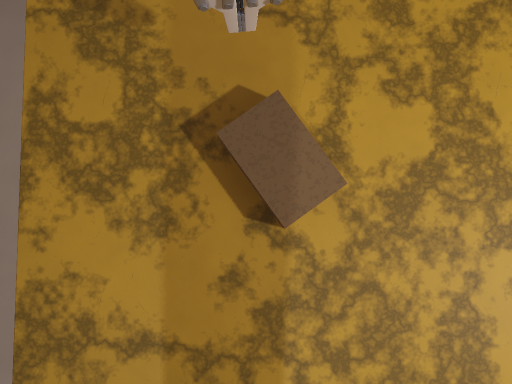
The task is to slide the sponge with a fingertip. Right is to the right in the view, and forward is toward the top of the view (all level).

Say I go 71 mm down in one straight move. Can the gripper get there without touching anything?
No
